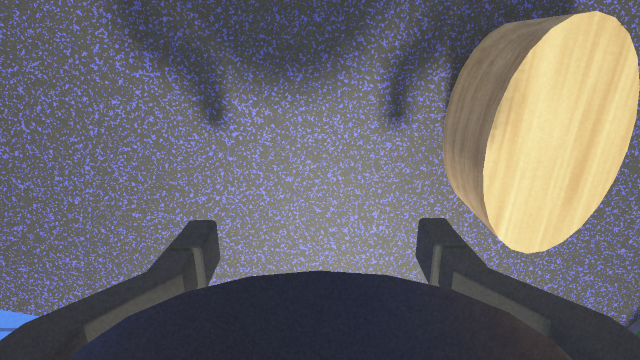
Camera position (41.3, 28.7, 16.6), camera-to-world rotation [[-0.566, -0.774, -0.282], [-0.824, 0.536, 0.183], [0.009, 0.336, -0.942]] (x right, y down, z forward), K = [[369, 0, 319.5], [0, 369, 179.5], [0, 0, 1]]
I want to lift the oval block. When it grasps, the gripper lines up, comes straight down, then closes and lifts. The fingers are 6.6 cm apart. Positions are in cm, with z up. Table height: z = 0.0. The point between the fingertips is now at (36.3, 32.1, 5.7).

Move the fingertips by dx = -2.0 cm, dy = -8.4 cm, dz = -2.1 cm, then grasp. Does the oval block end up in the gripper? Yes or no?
Yes

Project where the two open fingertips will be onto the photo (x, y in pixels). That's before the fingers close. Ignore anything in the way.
(449, 133) and (631, 131)

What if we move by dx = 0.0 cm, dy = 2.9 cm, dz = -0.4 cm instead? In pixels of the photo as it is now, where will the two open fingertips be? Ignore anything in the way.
(159, 275) and (343, 273)

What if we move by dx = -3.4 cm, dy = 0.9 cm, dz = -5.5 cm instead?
(274, 245) and (405, 244)

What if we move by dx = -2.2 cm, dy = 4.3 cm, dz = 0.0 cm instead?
(166, 341) and (343, 339)

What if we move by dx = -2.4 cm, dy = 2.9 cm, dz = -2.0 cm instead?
(214, 294) and (372, 292)

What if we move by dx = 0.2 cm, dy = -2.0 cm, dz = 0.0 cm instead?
(263, 204) and (468, 202)

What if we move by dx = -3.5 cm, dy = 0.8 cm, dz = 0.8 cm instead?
(260, 339) and (452, 336)
